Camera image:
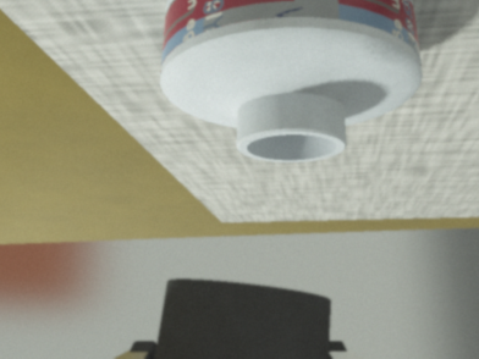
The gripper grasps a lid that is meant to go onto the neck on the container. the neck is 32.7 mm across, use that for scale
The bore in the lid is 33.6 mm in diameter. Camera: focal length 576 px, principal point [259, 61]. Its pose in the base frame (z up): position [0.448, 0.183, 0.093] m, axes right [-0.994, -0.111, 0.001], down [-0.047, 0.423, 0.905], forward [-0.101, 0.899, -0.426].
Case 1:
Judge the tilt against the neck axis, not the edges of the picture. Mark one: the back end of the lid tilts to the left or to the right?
left

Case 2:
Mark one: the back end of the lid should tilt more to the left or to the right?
right

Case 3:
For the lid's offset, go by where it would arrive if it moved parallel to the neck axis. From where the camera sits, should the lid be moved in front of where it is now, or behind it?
behind

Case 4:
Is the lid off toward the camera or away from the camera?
toward the camera

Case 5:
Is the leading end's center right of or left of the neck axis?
Left

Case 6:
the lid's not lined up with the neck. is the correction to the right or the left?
to the right

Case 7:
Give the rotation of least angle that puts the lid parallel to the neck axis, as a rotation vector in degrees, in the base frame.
[0, -6, 0]

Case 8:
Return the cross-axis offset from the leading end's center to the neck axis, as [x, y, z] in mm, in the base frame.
[-15.1, 27.9, 0.0]

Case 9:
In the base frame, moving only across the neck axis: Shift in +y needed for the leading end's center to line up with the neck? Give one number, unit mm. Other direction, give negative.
27.9
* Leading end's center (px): [248, 290]
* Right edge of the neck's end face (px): [344, 147]
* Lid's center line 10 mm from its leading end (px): [243, 340]
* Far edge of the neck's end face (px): [290, 162]
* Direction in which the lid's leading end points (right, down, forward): [0.11, -0.89, 0.43]
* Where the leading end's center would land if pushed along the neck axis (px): [250, 114]
